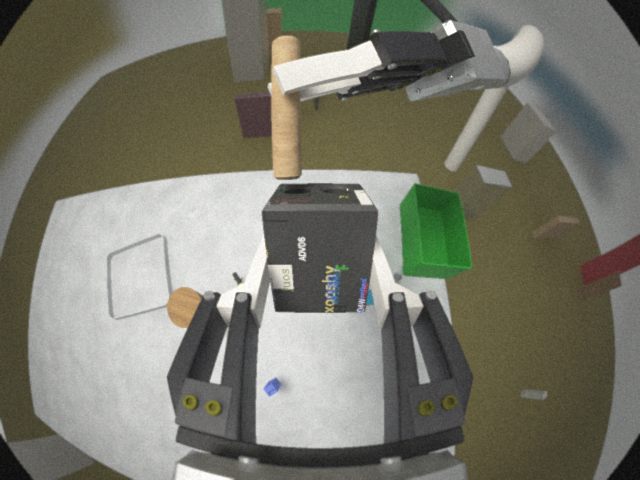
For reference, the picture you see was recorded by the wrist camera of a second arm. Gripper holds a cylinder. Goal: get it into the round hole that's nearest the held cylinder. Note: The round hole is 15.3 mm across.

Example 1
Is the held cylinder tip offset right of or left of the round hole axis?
Left

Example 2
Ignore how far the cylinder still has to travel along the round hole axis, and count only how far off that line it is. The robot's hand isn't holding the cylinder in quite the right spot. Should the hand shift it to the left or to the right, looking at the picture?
It should shift it to the right.

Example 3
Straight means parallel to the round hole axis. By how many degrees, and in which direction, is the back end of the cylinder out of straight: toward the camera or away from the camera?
6°, away from the camera

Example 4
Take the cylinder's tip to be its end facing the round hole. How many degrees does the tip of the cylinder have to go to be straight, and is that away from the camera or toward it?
6°, away from the camera
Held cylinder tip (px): (287, 178)
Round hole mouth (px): (297, 189)
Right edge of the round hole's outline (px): (311, 188)
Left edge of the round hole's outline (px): (283, 190)
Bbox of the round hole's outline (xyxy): [283, 185, 311, 193]
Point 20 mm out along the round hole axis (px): (296, 152)
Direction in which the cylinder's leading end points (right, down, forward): [0.01, 0.93, 0.36]
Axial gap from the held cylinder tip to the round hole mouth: 6 mm
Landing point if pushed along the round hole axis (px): (288, 190)
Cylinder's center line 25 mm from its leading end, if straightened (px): (286, 131)
